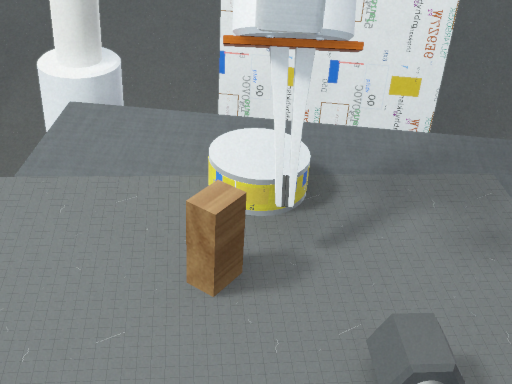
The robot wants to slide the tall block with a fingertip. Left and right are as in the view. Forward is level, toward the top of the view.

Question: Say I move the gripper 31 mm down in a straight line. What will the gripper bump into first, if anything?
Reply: Nothing
